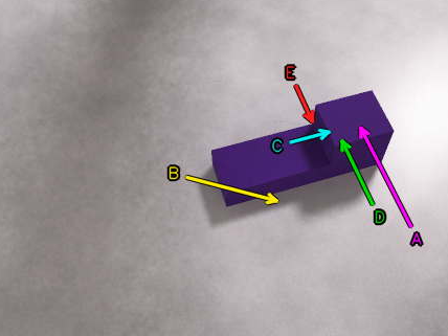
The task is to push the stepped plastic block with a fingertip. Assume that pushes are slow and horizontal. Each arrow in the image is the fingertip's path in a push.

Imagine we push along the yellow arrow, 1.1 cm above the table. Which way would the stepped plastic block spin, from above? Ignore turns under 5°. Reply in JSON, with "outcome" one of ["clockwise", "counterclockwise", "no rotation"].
{"outcome": "counterclockwise"}
